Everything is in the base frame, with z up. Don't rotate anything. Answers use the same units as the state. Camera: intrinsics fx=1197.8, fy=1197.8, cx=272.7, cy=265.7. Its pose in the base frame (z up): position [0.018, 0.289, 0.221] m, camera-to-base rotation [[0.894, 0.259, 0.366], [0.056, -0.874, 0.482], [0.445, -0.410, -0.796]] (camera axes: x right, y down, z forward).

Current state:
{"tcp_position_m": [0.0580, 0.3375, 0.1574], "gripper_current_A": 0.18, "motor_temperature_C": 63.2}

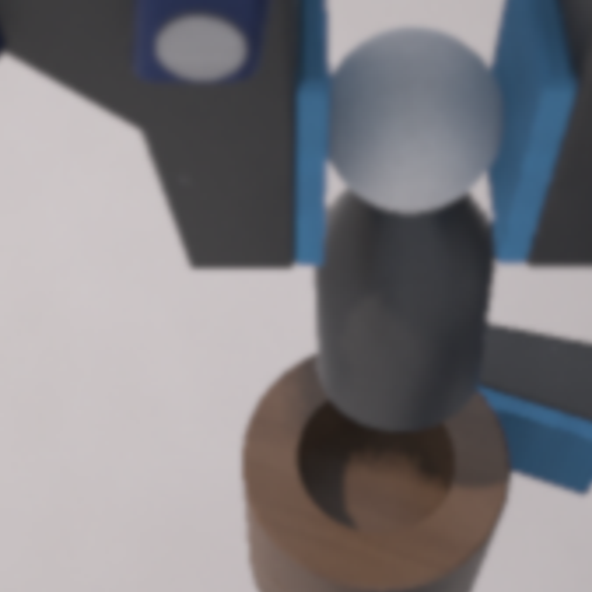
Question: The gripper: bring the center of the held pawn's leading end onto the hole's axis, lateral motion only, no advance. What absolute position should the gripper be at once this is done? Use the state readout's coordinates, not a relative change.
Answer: [0.0568, 0.3346, 0.1570]
